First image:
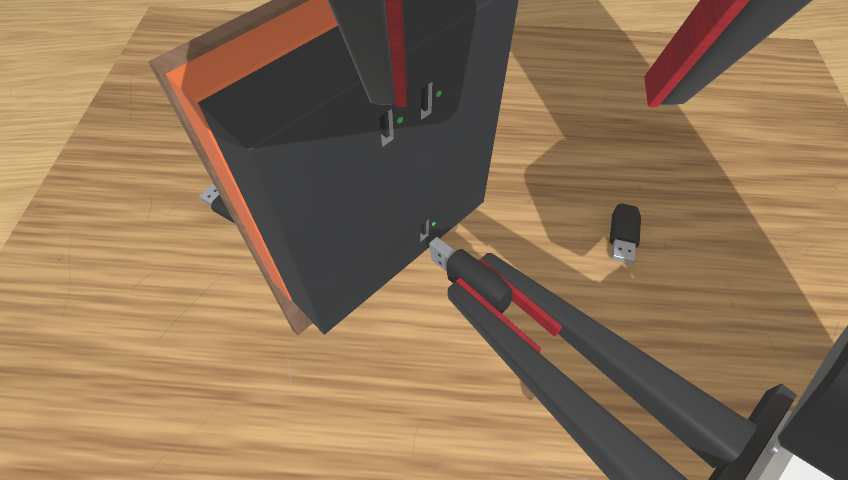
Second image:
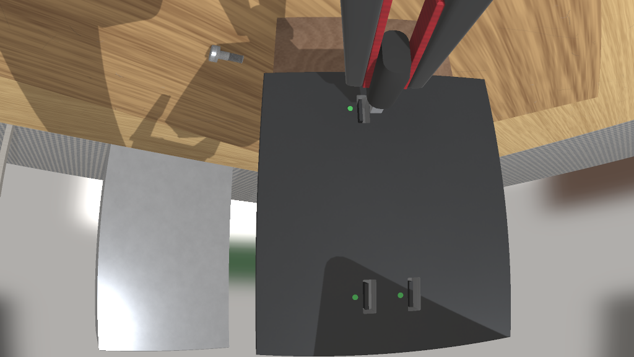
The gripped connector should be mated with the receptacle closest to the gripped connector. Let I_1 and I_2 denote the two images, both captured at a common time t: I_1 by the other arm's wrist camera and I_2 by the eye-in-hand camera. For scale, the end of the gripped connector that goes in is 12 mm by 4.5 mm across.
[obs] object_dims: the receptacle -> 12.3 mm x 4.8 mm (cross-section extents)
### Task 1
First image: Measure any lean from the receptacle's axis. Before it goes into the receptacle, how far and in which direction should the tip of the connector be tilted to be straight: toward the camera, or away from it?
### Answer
7° toward the camera

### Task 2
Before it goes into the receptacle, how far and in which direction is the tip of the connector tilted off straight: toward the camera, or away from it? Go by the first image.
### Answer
7° away from the camera

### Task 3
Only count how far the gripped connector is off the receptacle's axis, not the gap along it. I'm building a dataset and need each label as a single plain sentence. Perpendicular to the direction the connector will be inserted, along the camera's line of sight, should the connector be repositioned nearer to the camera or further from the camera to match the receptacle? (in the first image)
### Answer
It should be repositioned further from the camera.

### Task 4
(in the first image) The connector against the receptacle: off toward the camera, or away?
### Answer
toward the camera

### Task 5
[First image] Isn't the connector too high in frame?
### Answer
No

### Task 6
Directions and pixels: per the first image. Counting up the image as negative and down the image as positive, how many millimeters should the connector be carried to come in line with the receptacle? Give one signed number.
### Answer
-3.2 mm

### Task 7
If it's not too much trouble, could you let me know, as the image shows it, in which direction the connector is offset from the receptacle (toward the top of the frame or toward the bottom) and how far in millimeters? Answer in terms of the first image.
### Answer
Toward the bottom of the frame, 3.2 mm

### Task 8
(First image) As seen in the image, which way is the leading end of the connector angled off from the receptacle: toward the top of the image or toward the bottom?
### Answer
bottom

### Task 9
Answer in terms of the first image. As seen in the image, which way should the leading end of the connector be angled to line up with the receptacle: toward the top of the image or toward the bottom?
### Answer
top

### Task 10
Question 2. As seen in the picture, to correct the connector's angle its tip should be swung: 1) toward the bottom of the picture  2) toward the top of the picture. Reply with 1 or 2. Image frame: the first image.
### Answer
2
